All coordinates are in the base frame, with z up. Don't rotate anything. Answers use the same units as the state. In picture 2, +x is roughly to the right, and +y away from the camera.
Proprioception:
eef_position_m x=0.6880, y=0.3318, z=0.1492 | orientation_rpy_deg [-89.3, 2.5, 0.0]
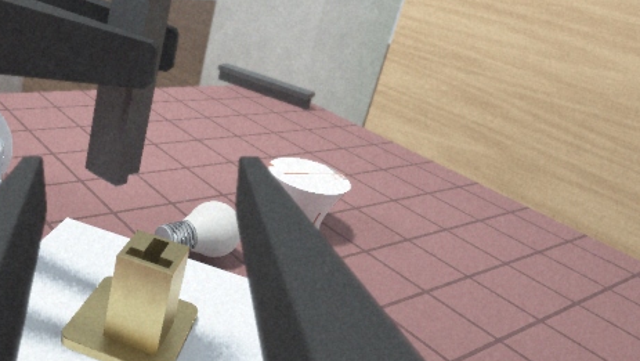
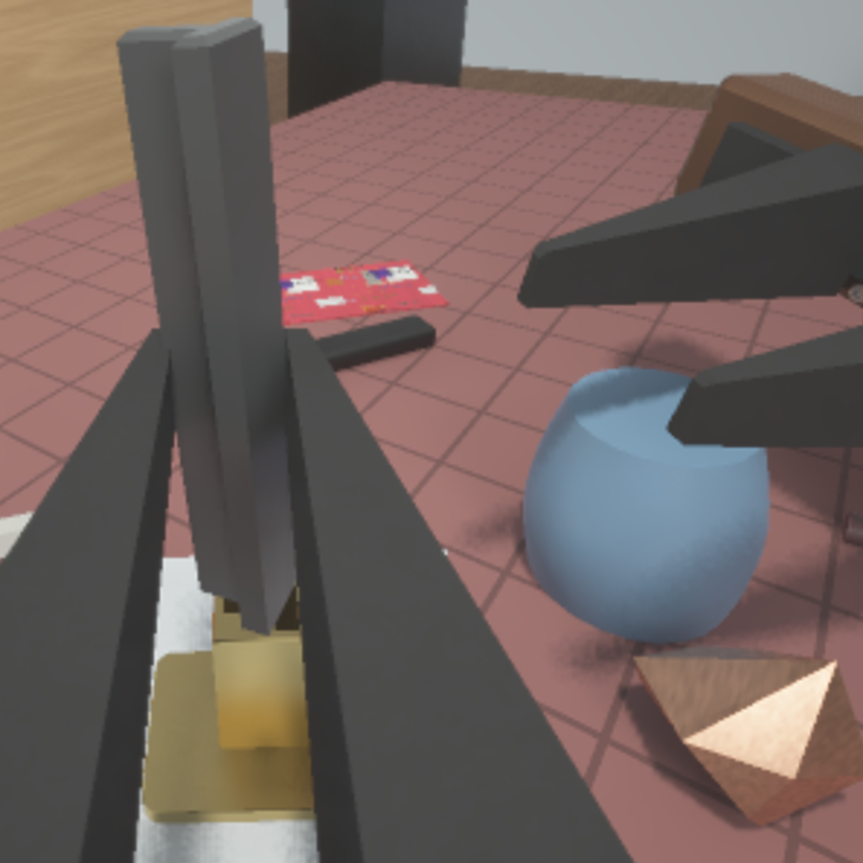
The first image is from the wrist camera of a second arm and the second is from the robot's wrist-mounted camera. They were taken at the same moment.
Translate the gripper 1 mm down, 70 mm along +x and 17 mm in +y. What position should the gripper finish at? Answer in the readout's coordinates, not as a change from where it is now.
x=0.7580, y=0.3488, z=0.1482

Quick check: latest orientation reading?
[-89.3, 2.5, 0.0]

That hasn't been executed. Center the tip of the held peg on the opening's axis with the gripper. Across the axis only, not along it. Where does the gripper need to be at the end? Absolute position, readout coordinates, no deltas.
x=0.6903, y=0.3493, z=0.1492
